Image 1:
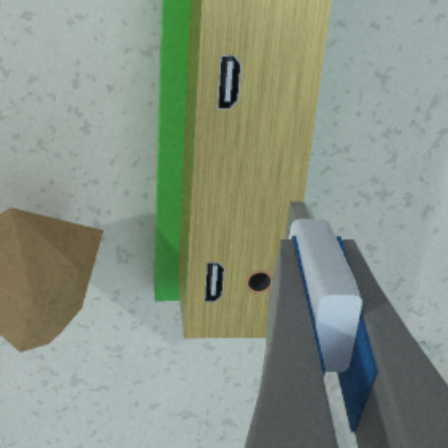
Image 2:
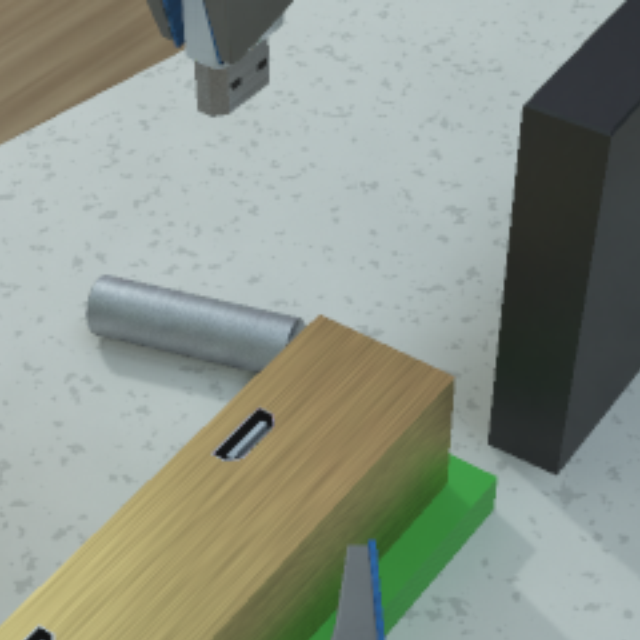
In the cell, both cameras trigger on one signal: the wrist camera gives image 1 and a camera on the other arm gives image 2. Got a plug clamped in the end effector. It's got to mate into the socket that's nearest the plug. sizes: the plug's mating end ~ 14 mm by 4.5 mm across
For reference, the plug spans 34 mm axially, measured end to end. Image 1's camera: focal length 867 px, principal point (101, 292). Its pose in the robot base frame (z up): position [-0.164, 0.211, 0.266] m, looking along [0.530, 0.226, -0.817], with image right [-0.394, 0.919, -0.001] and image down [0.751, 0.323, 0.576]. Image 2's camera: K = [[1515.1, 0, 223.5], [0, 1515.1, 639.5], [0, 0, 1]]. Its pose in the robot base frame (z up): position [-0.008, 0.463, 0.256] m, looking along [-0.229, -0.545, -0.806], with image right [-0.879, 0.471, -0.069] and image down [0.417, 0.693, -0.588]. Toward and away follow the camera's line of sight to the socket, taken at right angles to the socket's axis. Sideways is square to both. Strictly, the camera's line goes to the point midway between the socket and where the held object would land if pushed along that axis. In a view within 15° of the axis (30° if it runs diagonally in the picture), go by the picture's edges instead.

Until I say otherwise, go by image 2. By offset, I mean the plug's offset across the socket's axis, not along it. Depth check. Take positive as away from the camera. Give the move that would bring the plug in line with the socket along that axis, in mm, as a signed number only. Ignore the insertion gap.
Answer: +3

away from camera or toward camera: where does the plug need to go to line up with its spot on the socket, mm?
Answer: away from camera, 3 mm

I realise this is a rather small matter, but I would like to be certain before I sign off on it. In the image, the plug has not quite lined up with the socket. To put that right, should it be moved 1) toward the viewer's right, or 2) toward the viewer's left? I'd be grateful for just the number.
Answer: 2

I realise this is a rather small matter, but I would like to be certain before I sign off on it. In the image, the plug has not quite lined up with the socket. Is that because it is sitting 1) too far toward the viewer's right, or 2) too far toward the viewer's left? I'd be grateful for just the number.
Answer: 1

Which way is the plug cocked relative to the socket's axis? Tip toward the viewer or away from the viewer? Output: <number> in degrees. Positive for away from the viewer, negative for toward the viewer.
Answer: -2

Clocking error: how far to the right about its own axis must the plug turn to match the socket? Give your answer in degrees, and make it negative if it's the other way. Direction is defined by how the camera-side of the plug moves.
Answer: +1
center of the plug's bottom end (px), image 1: (296, 232)
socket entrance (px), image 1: (229, 82)
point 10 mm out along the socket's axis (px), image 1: (233, 97)
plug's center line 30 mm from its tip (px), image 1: (329, 319)
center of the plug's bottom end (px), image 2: (238, 95)
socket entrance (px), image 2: (246, 436)
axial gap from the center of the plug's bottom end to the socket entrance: 77 mm
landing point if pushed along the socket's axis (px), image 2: (262, 445)
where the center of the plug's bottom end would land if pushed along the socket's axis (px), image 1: (244, 83)
